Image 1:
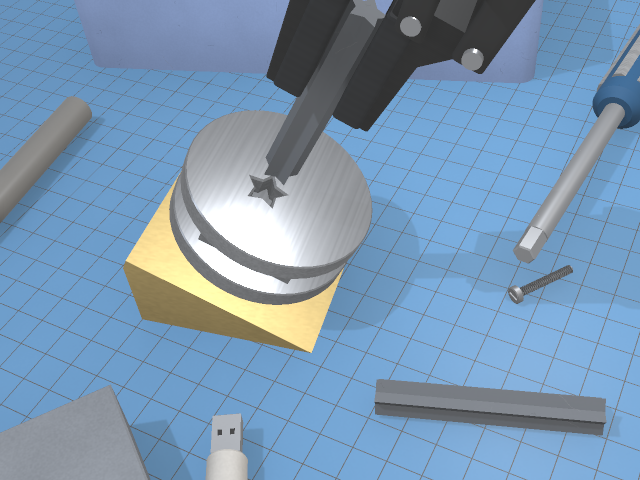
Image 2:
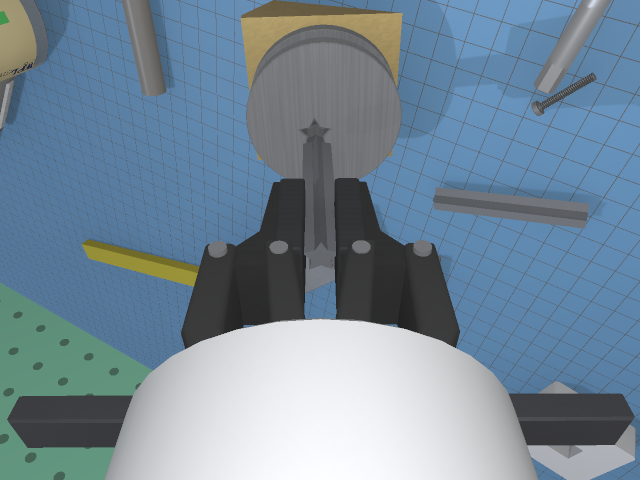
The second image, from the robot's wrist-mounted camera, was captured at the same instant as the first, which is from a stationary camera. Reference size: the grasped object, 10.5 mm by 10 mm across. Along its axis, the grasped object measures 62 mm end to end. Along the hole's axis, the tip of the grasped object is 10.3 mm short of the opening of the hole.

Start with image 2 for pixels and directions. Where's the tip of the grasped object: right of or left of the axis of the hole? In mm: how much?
0.7 mm right
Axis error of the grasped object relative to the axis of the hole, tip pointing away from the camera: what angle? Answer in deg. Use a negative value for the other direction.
-1
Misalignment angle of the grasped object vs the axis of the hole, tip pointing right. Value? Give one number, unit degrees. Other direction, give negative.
-1
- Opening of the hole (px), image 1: (266, 189)
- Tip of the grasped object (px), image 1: (279, 170)
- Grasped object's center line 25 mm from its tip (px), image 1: (310, 113)
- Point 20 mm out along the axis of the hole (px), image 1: (288, 147)
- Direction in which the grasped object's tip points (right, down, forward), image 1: [-0.37, 0.54, 0.76]
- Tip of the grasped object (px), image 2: (316, 147)
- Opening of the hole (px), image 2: (315, 134)
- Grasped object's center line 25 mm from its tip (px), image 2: (318, 184)
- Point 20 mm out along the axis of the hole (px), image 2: (315, 160)
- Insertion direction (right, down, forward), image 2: [0.00, -0.63, 0.78]
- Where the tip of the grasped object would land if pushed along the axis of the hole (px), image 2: (316, 134)
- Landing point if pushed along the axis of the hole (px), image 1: (268, 191)
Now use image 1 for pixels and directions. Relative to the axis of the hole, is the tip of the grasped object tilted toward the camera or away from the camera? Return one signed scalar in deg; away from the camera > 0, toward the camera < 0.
1
